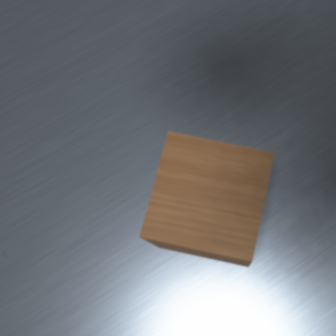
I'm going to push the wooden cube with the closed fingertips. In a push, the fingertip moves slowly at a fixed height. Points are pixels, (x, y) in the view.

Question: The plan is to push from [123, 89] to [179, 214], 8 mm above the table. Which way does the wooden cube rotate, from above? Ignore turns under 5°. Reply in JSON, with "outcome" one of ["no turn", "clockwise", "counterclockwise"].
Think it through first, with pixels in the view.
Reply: In the view, it goes mostly down.
The center of mass is at [211, 204]. Projected to the push's height, it's at [212, 209].
The push's line passes left of the center of mass.
Pushing down, left of the center of mass, turns it counterclockwise.
Answer: {"outcome": "counterclockwise"}
